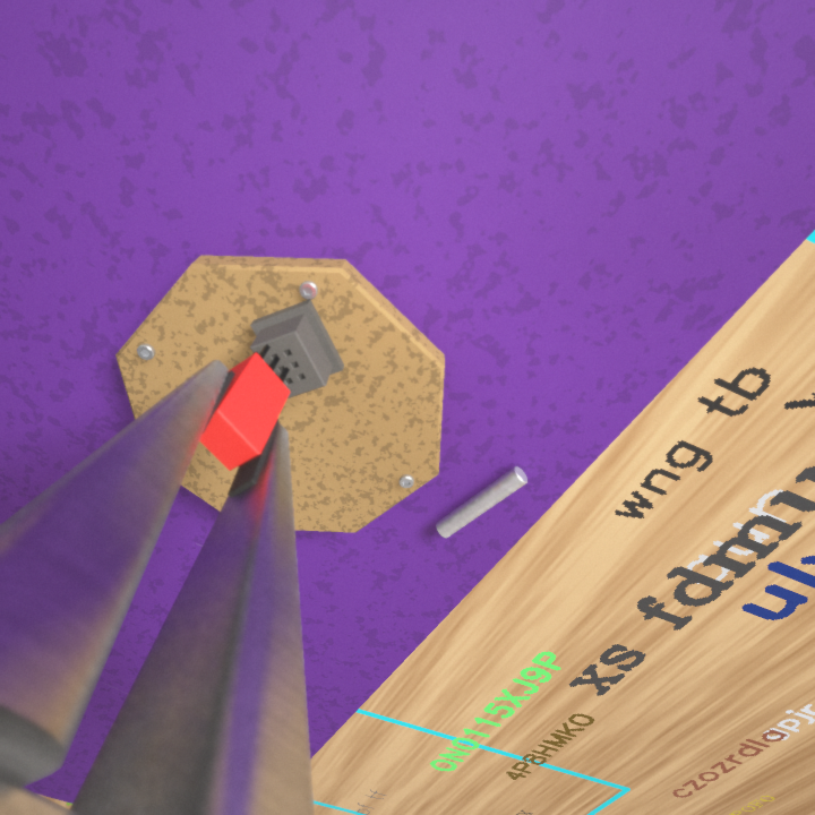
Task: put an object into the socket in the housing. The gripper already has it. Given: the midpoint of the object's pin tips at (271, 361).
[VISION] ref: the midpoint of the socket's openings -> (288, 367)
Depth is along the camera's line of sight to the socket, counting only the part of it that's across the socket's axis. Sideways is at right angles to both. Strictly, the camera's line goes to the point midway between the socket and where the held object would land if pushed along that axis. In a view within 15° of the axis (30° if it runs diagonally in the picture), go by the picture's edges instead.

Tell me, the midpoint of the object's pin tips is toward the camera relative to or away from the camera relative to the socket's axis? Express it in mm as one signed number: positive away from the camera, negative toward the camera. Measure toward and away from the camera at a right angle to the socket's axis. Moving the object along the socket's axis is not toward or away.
-1
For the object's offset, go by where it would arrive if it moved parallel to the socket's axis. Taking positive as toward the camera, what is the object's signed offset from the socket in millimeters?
+1 mm
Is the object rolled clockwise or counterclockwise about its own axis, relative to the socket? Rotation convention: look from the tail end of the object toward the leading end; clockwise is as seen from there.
Counterclockwise
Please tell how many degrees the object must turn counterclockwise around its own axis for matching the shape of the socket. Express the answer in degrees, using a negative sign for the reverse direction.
-12
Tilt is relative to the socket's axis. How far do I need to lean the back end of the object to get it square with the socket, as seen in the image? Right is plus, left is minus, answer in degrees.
2°
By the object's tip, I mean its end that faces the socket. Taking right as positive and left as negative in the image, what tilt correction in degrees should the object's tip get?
-2°
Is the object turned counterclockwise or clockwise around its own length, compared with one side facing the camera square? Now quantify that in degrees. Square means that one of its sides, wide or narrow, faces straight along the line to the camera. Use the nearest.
23 degrees clockwise
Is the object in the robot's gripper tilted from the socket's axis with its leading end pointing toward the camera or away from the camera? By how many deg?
1 degree away
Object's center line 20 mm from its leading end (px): (245, 405)
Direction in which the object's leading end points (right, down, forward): [0.06, -0.52, 0.85]
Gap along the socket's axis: 2 mm
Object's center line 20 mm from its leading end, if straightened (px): (247, 407)
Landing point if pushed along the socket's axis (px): (273, 357)
